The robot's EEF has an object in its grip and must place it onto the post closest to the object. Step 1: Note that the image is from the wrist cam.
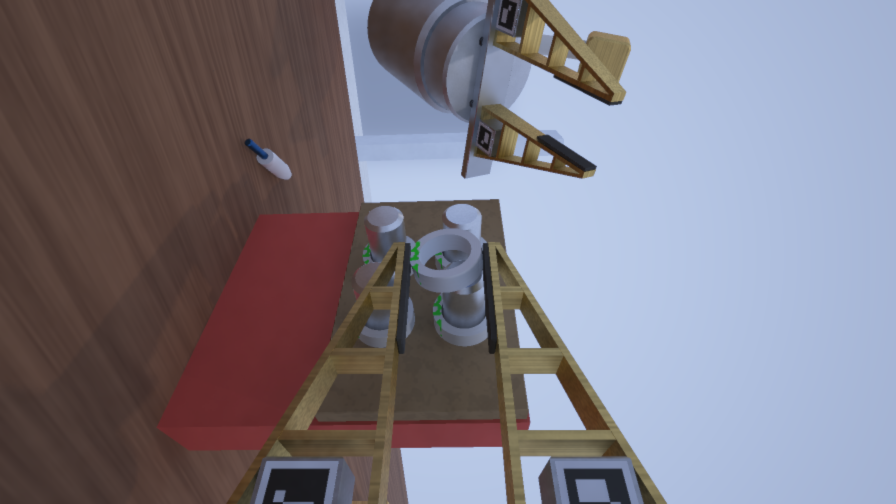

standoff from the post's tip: 3.2 mm
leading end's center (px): (448, 267)
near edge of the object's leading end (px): (448, 293)
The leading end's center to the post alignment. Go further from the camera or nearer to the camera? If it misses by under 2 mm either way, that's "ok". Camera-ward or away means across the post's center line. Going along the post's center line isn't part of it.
ok
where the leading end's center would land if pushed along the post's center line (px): (448, 273)
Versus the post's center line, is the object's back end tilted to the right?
no
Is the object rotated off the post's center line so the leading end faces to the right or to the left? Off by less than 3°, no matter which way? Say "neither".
right
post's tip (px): (463, 273)
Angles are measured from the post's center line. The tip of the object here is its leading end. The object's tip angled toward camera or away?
toward
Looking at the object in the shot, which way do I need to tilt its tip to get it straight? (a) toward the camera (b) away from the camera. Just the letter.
b
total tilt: 9°
